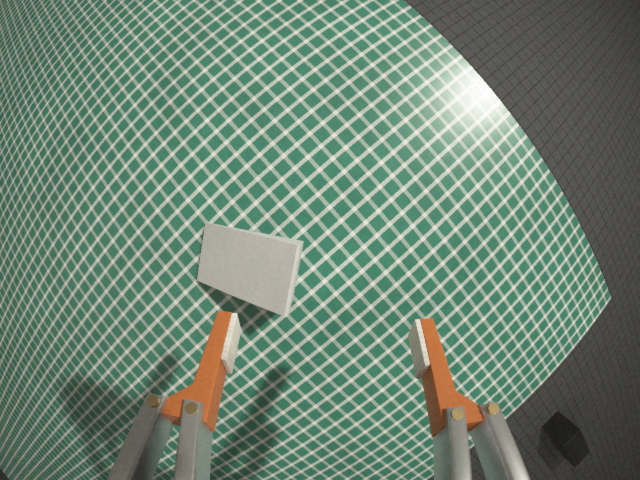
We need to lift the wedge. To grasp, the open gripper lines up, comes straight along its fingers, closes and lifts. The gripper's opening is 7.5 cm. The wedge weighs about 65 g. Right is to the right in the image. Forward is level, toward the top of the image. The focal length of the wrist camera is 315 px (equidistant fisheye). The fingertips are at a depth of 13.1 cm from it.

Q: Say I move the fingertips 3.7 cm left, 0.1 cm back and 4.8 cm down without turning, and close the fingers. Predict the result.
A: The fingers miss it, and close on air.

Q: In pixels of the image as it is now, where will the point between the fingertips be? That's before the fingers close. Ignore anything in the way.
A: (259, 299)

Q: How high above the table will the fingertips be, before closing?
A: 4.5 cm

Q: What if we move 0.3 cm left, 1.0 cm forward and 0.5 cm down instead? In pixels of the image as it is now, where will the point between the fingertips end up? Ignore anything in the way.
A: (319, 301)

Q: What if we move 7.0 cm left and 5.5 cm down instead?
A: (209, 294)

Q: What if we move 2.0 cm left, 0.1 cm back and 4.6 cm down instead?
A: (287, 301)

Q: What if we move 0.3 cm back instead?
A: (326, 333)

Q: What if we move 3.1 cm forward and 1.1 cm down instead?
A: (325, 252)

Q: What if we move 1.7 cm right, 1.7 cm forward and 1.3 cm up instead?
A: (372, 295)

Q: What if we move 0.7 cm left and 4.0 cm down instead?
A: (311, 302)
